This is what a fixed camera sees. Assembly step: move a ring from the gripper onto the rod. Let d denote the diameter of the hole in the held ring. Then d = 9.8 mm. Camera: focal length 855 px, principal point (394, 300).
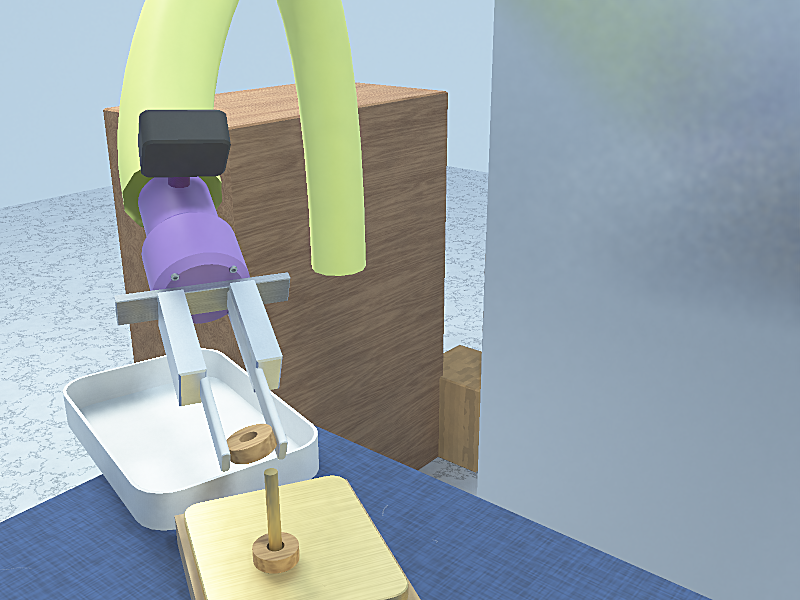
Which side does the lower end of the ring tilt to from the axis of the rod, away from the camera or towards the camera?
towards
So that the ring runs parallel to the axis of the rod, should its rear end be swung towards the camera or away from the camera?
towards
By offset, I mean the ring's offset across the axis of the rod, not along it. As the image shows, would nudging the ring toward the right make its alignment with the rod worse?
No
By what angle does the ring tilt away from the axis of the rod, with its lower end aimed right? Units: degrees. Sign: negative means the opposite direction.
15
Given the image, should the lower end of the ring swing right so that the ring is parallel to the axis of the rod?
no
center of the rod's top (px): (270, 471)
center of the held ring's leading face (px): (253, 451)
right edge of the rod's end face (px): (277, 470)
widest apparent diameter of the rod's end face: 14 px
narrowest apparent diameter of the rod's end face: 7 px
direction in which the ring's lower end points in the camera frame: [0.27, 0.91, 0.33]
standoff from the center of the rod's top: 14.8 mm
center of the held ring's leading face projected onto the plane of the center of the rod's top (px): (255, 475)
